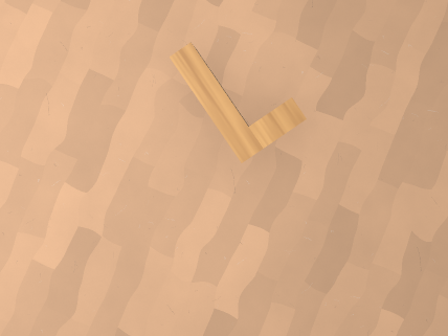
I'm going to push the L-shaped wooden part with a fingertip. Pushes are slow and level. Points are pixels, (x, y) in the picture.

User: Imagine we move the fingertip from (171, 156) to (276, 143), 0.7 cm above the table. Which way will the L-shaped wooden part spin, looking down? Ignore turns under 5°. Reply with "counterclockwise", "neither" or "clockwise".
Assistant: counterclockwise
